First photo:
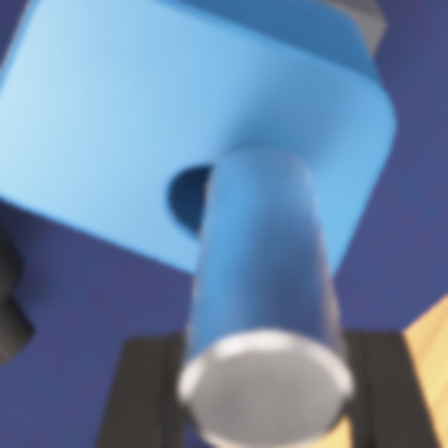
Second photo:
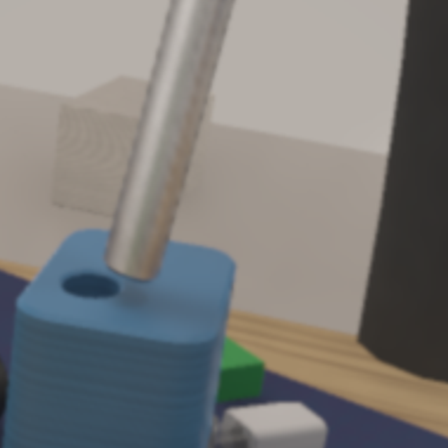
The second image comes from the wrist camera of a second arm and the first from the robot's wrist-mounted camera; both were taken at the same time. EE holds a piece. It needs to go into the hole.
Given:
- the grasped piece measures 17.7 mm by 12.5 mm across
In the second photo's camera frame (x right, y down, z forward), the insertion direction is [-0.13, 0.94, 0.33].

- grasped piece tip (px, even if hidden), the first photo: (260, 181)
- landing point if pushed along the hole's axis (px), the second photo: (126, 295)
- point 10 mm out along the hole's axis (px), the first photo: (219, 229)
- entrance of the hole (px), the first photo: (218, 206)
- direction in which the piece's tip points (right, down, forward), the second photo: [-0.26, 0.93, 0.25]
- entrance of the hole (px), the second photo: (91, 283)
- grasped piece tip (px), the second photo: (129, 271)
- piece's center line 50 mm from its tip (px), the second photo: (189, 50)
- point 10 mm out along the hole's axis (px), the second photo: (96, 241)
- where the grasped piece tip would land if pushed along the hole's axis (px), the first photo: (259, 169)

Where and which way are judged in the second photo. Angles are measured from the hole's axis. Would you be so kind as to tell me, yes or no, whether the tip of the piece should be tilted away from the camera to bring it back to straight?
Yes

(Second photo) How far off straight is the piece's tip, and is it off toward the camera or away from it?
4°, toward the camera

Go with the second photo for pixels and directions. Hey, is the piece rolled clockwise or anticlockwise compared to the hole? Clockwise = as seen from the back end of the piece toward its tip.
anticlockwise

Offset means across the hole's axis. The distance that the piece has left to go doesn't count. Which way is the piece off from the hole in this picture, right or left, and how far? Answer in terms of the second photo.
Right, 8.1 mm

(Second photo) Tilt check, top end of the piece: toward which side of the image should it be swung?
Left

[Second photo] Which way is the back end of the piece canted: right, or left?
It's canted right.

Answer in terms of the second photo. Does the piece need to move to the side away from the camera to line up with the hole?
Yes

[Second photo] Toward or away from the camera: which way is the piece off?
Toward the camera

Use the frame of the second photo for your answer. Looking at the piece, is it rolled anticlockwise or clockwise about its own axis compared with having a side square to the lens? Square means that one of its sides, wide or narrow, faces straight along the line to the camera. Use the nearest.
anticlockwise

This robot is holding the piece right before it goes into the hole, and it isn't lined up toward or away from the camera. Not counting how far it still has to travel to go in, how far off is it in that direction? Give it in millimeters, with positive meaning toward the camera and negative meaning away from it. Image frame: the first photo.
+6.0 mm

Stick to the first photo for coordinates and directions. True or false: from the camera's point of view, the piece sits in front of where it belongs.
True
